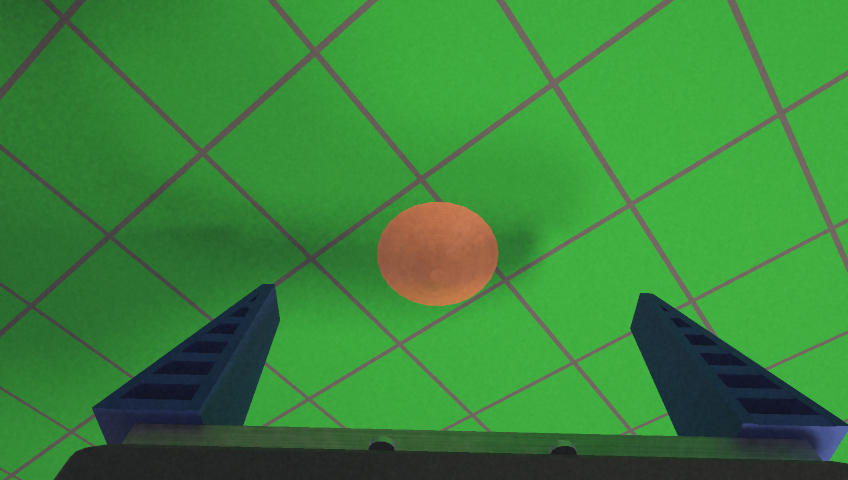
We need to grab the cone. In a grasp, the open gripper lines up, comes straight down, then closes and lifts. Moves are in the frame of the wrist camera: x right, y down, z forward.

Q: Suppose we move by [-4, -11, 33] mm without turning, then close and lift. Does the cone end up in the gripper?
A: No
